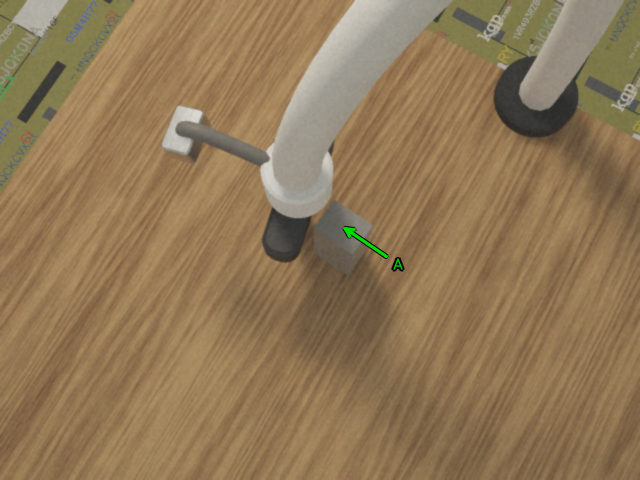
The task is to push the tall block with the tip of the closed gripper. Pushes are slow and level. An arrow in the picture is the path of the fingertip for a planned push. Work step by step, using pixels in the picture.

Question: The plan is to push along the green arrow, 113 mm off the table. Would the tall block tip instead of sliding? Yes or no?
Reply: Center of mass: [341, 240]
Path: [386, 256] to [345, 228]
The push is 113 mm up, and the edge of the base is 22 mm past the center of mass.
Tipping takes table friction over about 0.2, and most tables have more.
Answer: Yes
